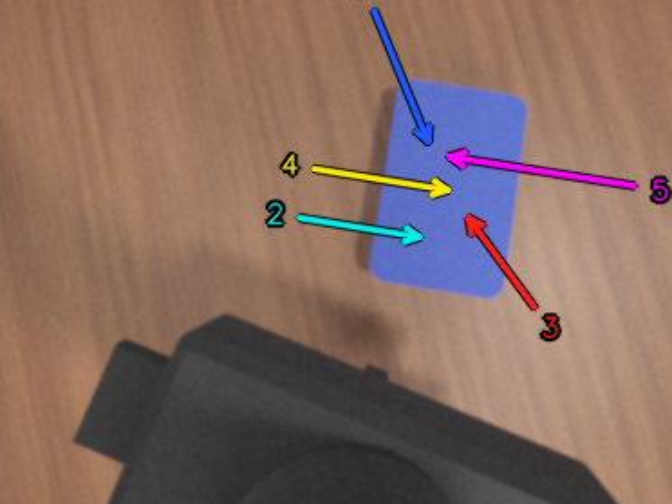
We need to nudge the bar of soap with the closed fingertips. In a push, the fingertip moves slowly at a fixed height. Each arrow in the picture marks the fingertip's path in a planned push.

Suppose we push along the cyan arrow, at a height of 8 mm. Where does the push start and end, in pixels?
From [299, 217] to [419, 237]

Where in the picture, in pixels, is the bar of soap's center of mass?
[446, 188]

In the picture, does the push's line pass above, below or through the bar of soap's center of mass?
Below it

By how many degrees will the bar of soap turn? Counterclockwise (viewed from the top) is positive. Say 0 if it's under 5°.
22
